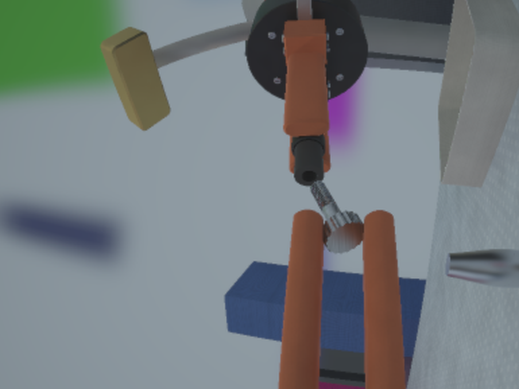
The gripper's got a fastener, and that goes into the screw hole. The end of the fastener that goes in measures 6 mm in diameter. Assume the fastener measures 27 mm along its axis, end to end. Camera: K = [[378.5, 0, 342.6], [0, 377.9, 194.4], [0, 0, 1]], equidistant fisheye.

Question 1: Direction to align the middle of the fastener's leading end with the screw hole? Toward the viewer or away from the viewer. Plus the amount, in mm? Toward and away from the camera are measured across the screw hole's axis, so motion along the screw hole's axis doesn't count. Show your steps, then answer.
Leading end at (317, 187), screw hole at (309, 176)
Gap along the axis ≈ 18.9 mm
Pushed straight in, it lands at (315, 152)
Its miss has a component of 23.6 px toward the viewer
Scale that way ≈ 1.71 px/mm
Offset = 23.6 / 1.71 = 13.8 mm
Answer: away, 13.8 mm
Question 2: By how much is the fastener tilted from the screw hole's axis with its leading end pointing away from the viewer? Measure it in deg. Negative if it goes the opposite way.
+7
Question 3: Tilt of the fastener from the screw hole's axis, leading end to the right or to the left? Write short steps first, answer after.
Leading end at (317, 187)
20 mm back along its center line: (338, 223)
If it were straight, that would be at (319, 230)
The difference has a component of 18.9 px to the right
At about 2.98 px/mm, that's 18.9 / 2.98 = 6.3 mm
Its rear end leans asin(6.3 / 20) = 18° that way, so its leading end points to the left
Answer: left
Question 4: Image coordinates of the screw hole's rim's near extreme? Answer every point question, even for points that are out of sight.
(308, 170)
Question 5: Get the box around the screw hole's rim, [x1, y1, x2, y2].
[301, 170, 317, 181]
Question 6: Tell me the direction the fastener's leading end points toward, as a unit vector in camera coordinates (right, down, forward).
[-0.39, -0.62, 0.68]
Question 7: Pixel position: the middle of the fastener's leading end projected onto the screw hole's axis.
(309, 210)
